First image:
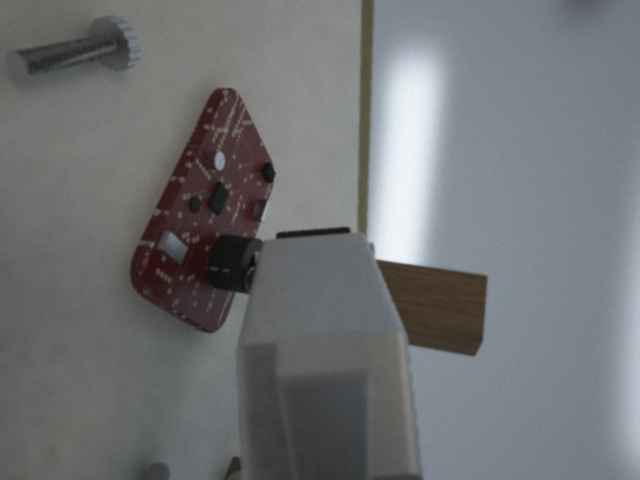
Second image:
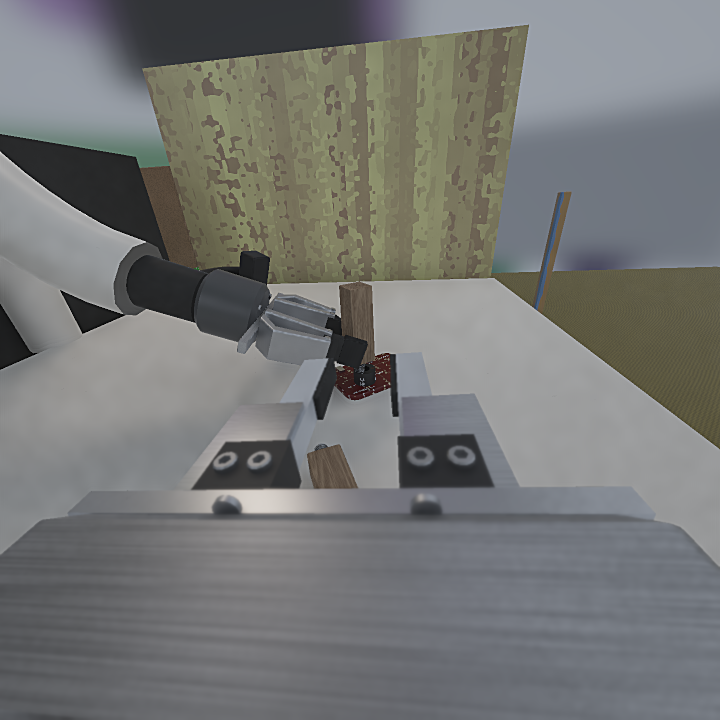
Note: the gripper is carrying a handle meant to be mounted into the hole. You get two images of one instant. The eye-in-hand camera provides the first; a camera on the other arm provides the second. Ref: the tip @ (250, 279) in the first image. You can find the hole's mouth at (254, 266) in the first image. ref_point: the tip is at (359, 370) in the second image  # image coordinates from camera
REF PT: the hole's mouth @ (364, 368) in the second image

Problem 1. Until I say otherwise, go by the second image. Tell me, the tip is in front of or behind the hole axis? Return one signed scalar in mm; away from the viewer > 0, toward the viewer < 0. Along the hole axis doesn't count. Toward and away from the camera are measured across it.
-2.8
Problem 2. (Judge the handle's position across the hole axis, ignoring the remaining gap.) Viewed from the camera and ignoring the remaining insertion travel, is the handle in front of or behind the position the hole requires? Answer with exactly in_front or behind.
in_front
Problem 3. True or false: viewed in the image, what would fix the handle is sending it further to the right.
True
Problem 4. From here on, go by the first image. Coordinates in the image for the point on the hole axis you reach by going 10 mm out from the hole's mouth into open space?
(278, 270)
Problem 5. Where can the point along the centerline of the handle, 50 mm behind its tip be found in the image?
(381, 300)
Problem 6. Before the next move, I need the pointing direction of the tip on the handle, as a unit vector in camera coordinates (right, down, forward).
[-0.95, -0.12, 0.29]
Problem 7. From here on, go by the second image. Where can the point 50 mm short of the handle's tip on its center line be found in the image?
(357, 321)
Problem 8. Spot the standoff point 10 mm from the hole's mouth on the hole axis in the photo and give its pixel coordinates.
(364, 359)
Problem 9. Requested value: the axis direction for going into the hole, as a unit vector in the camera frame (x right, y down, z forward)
[0.05, 0.88, 0.46]
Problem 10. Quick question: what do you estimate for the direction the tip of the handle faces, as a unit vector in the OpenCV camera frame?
[0.05, 0.89, 0.46]
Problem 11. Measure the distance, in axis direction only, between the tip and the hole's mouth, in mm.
0.2 mm
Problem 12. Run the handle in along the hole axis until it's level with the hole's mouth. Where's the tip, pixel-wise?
(359, 370)
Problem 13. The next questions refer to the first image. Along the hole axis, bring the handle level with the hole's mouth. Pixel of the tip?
(250, 279)
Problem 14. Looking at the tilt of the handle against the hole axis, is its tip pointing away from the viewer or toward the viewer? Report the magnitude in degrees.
0°
